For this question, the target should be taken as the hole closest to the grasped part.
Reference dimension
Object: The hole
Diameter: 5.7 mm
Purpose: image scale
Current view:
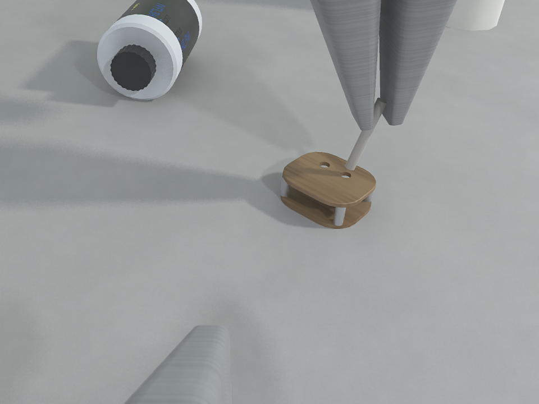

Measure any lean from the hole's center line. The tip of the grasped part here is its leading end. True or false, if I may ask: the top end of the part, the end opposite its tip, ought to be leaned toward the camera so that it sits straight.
True

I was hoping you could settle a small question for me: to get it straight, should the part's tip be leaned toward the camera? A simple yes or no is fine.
No

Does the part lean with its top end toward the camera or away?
away

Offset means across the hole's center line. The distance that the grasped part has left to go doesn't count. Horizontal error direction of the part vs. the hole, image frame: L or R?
R

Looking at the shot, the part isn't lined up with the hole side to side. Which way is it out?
Right

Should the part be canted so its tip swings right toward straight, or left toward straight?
Right

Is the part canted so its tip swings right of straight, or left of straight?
Left

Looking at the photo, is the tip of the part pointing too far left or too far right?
It's pointing too far left.
